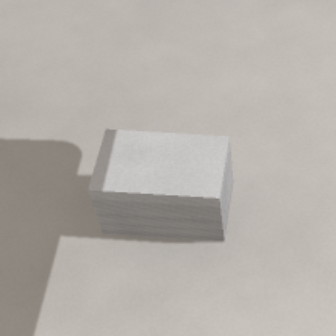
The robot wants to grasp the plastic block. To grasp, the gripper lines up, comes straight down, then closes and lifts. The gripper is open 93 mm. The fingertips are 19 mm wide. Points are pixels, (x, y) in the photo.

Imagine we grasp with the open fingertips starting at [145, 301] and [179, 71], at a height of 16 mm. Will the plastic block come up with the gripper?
Yes.
